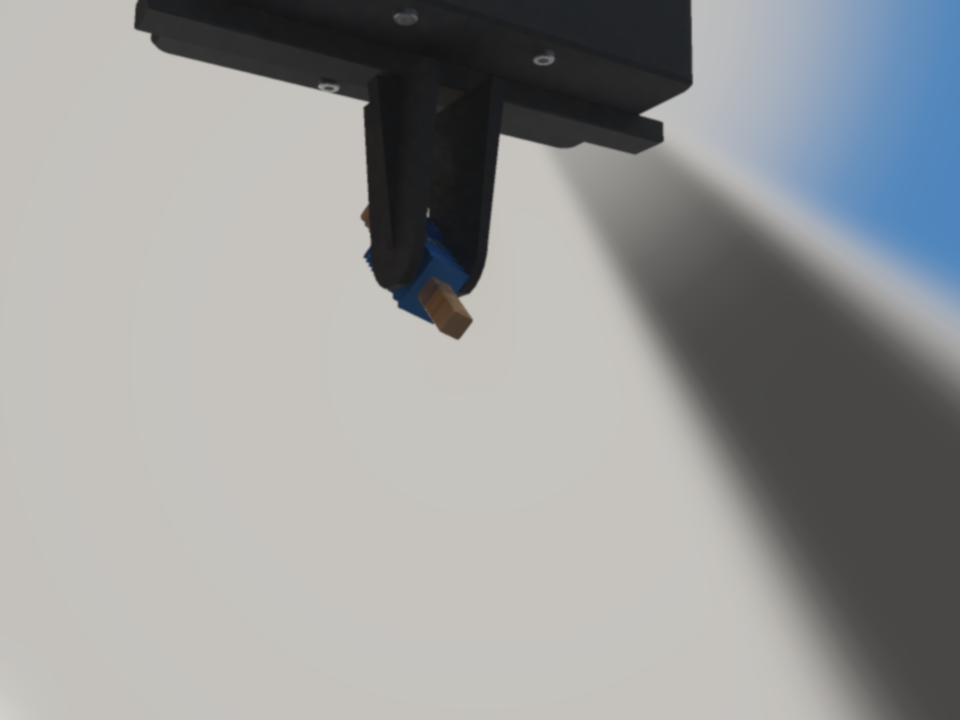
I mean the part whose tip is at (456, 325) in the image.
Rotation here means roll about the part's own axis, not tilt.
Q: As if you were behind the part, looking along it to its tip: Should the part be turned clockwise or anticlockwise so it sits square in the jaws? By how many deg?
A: clockwise, 17 degrees
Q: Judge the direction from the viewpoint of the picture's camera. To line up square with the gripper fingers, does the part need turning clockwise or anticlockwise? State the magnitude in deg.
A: anticlockwise, 17 degrees
